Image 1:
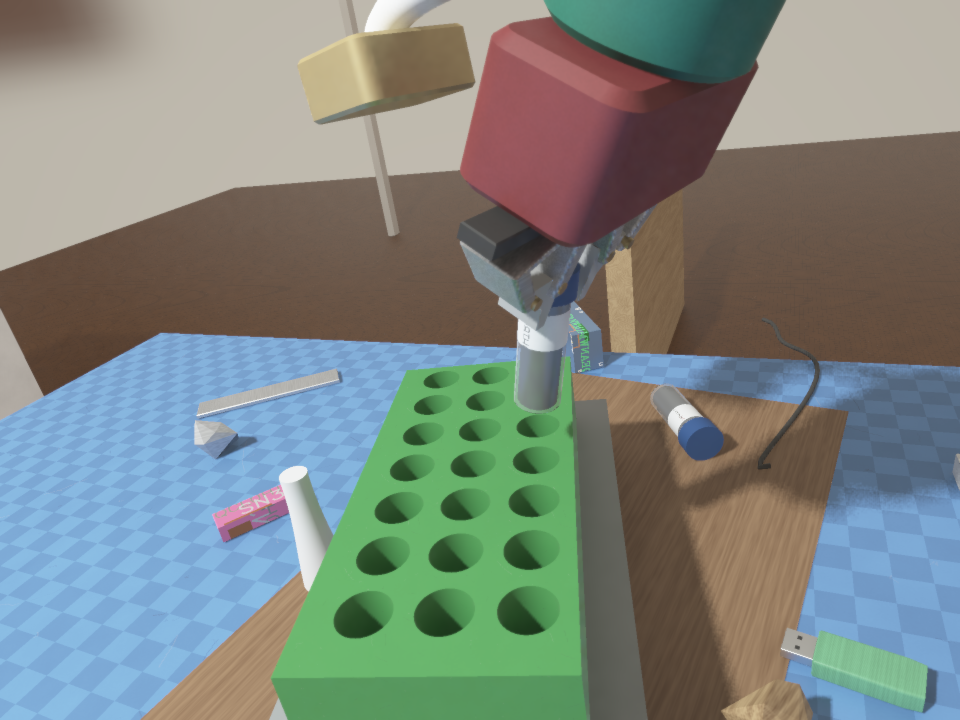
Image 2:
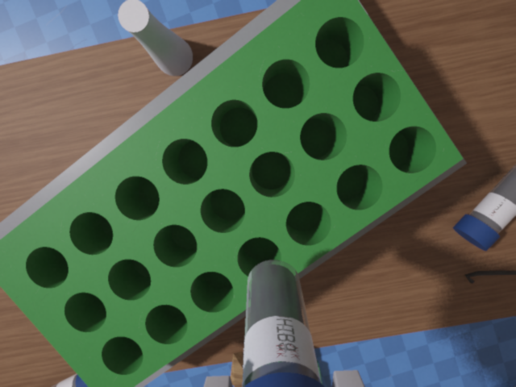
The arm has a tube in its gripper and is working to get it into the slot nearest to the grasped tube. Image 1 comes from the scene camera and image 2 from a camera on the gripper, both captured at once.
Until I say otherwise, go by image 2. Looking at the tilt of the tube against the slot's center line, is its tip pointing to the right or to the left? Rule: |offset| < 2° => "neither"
neither

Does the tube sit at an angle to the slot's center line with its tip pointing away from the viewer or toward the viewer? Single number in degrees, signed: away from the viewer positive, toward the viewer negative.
-12

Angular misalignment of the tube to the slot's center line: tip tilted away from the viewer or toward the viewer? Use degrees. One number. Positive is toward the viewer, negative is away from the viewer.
12

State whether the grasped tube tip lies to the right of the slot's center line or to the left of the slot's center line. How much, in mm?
Right, 5.8 mm

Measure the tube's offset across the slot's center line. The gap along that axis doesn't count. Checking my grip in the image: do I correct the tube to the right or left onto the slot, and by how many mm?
Left, 5.8 mm
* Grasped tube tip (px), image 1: [537, 401]
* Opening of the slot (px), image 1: [536, 459]
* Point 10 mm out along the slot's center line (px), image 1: [533, 440]
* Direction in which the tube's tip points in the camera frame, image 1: [-0.02, 0.84, 0.54]
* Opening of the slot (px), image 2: [259, 258]
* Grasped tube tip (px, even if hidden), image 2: [273, 280]
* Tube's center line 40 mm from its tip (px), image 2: [280, 371]
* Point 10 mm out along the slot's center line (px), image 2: [258, 266]
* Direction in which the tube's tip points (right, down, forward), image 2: [0.00, -0.34, 0.94]
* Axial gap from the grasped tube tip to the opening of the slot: 26.0 mm
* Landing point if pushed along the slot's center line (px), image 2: [272, 257]
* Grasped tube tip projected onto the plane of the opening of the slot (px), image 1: [543, 452]

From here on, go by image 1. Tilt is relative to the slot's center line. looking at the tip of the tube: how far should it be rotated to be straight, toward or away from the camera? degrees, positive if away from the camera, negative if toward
-7°

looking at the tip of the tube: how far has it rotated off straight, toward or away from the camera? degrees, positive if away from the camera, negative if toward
+7°

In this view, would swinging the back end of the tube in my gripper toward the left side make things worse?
No

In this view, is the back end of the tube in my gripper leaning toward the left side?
No
